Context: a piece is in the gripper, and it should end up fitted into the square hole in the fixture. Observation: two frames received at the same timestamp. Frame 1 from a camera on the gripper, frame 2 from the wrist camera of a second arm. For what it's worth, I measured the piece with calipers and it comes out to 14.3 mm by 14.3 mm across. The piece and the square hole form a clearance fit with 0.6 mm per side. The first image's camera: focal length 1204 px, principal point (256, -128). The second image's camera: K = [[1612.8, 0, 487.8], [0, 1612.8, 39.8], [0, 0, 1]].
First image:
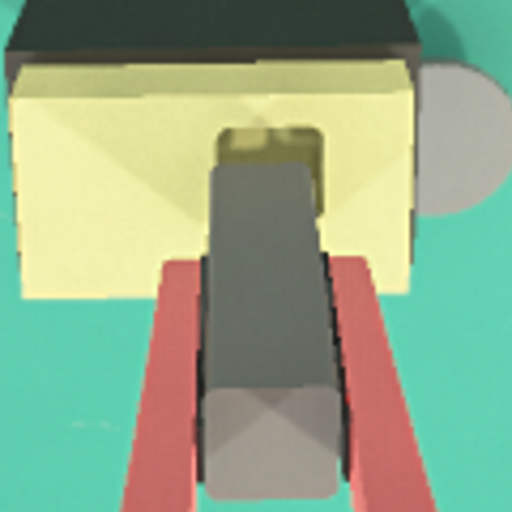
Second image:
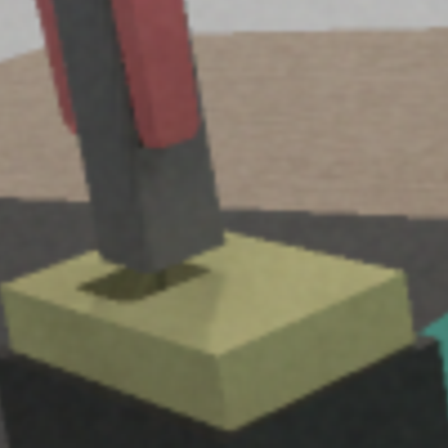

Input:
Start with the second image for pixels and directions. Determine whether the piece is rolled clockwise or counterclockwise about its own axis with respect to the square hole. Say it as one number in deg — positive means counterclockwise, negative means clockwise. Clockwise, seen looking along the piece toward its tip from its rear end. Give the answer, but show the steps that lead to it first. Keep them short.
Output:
Across its tip, its midline runs from (122, 266) to (202, 236)
Matched to the square hole, that would run from (122, 266) to (202, 236)
So it's rolled about 0°
Answer: 0
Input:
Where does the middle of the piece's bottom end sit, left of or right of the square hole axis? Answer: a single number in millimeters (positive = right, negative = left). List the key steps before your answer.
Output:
Tip at (163, 251), square hole at (143, 278)
Gap along the axis ≈ 3.4 mm
Pushed straight in, it lands at (167, 273)
Its miss has a component of 24.1 px right
Scale that way ≈ 6.9 px/mm
Offset = 24.1 / 6.9 = 3.5 mm
Answer: 3.5
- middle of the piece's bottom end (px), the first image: (260, 208)
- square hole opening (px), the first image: (270, 175)
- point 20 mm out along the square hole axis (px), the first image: (275, 257)
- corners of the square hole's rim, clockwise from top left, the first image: (215, 128), (324, 126), (323, 221), (217, 223)
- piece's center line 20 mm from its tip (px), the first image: (265, 296)
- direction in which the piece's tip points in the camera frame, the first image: [-0.02, -0.28, 0.96]
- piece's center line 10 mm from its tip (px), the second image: (151, 187)
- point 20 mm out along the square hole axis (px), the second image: (120, 149)
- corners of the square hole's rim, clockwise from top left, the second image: (71, 287), (158, 254), (216, 269), (127, 305)
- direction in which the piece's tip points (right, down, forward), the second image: [0.13, 0.97, 0.19]
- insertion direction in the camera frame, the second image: [0.13, 0.97, 0.19]
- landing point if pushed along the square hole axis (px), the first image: (260, 195)
